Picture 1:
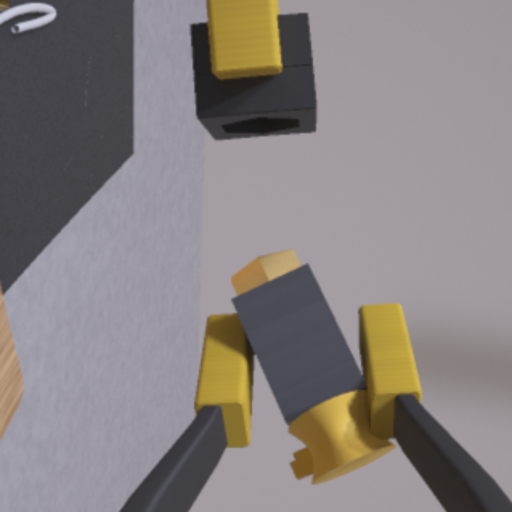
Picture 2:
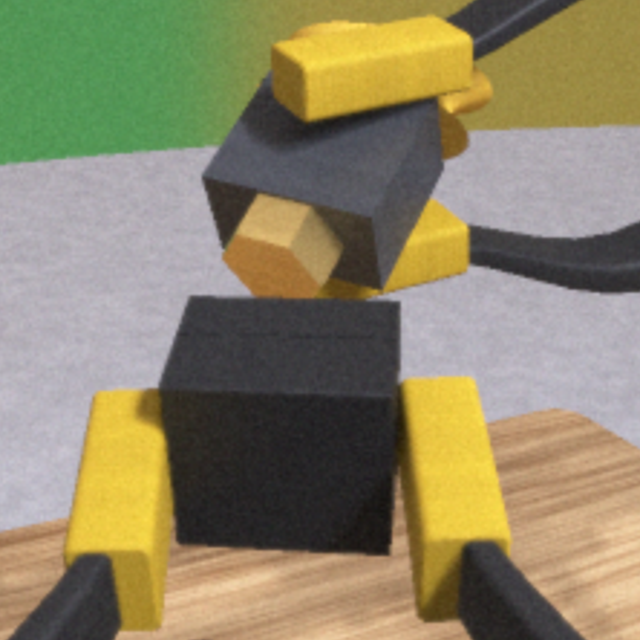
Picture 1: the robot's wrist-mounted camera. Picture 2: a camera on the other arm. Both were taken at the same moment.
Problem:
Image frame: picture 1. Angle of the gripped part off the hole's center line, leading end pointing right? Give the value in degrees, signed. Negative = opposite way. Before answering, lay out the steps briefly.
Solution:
Leading end at (263, 269)
50 mm back along its center line: (344, 443)
If it were straight, that would be at (276, 453)
The difference has a component of 65.1 px right
At about 3.85 px/mm, that's 65.1 / 3.85 = 16.9 mm
Its tail end leans asin(16.9 / 50) = 20° that way, so its leading end points left
Final answer: -20

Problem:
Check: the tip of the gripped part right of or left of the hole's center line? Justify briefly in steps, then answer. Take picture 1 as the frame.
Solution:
Leading end at (263, 269), hole at (261, 126)
Gap along the axis ≈ 36.3 mm
Pushed straight in, it lands at (253, 133)
Its miss has a component of 8.2 px left
Scale that way ≈ 3.88 px/mm
Offset = 8.2 / 3.88 = 2.1 mm
Final answer: left

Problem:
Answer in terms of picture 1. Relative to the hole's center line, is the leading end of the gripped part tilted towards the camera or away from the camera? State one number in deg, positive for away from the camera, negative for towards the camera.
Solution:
22

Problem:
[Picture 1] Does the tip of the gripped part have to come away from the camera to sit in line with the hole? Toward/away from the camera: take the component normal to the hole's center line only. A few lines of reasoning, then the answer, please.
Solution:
Picture 1: leading end at (263, 269), hole at (261, 126)
Picture 2: leading end at (269, 272), hole at (297, 376)
Let g be the gap along the axis, d the offset away from picture 1's camera, and s the offset to the right in picture 1
s ≈ -2.1 mm
In picture 1 it looks 37.4 mm out along the axis: 0.98 g + 0.19 d = 37.4
In picture 2 it looks -8.3 mm across the axis (right is positive): -0.97 d - 0.25 s = -8.3
Solving: g = 36.4 mm, d = 9.1 mm
Final answer: no
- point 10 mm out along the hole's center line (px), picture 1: (264, 164)
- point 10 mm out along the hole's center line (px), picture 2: (304, 340)
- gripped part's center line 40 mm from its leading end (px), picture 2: (356, 122)
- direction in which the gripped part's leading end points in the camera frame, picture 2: [-0.47, 0.79, -0.39]
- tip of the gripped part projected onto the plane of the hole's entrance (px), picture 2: (240, 389)

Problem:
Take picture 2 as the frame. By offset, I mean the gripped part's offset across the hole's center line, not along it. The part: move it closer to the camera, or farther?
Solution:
Closer

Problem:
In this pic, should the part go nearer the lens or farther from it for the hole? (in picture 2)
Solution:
Nearer
